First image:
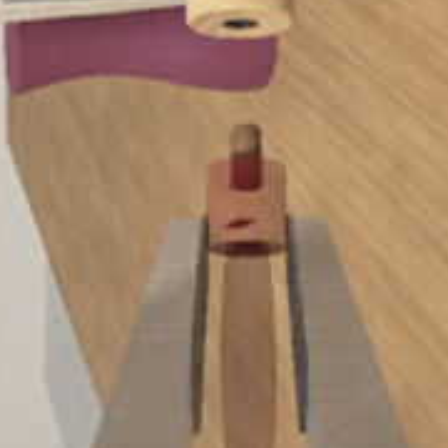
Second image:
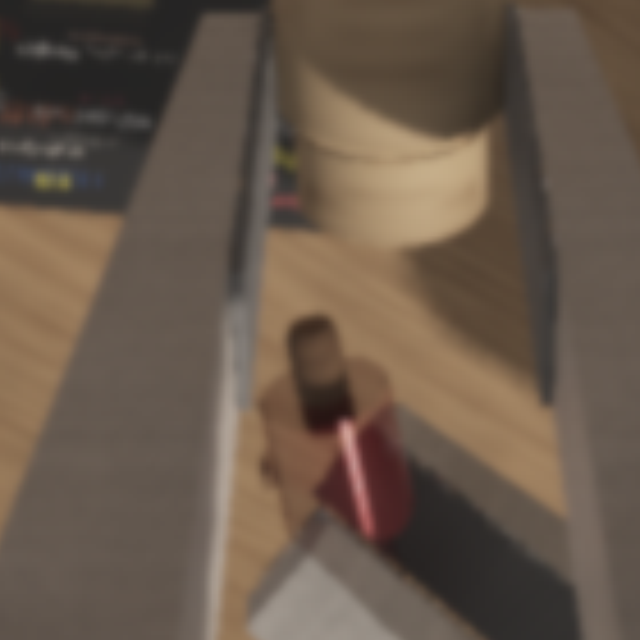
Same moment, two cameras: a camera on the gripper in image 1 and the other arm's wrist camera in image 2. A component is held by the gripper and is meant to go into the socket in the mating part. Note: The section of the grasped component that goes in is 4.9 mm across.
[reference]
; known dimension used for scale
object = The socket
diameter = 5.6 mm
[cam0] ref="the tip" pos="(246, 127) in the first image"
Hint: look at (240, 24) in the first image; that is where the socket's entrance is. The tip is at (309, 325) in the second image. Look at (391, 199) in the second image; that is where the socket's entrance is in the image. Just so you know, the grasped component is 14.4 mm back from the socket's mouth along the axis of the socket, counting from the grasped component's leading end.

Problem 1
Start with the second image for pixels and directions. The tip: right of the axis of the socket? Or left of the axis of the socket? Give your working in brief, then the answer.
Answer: Tip at (309, 325), socket at (391, 199)
Gap along the axis ≈ 14.4 mm
Pushed straight in, it lands at (305, 181)
Its miss has a component of 86.2 px left
Scale that way ≈ 11.47 px/mm
Offset = 86.2 / 11.47 = 7.5 mm
=> left
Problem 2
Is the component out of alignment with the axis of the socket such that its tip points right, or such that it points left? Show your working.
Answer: Tip at (309, 325)
20 mm back along its center line: (351, 519)
If it were straight, that would be at (315, 513)
The difference has a component of 36.2 px right
At about 10.72 px/mm, that's 36.2 / 10.72 = 3.4 mm
Its tail end leans asin(3.4 / 20) = 10° that way, so its tip points left
=> left
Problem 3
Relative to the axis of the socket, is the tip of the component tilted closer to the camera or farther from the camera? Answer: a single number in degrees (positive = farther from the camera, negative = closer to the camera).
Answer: 4
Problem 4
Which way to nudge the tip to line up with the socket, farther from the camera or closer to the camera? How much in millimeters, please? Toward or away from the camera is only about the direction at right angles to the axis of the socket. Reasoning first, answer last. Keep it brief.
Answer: The second image: tip at (309, 325), socket at (391, 199)
The first image: tip at (246, 127), socket at (240, 24)
Let g be the gap along the axis, d the offset away from the second image's camera, and s the offset to the right in the second image
s ≈ -7.5 mm
In the second image it looks 11.0 mm out along the axis: 0.88 g - 0.48 d - 0.01 s = 11.0
In the first image it looks 0.6 mm across the axis (right is positive): 0.93 d + 0.37 s = 0.6
Solving: g = 14.4 mm, d = 3.6 mm
=> 3.6 mm closer
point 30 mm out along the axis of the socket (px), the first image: (243, 225)
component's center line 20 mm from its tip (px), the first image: (247, 253)
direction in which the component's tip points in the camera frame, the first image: [-0.01, -0.94, 0.35]
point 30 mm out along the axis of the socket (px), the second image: (396, 497)
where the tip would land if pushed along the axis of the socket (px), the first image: (244, 38)
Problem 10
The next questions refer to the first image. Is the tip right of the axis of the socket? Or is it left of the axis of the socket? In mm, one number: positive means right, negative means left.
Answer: 0.6
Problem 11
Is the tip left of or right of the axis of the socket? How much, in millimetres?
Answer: 0.6 mm right
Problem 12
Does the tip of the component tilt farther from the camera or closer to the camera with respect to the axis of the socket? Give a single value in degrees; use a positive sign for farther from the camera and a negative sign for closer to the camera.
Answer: 11
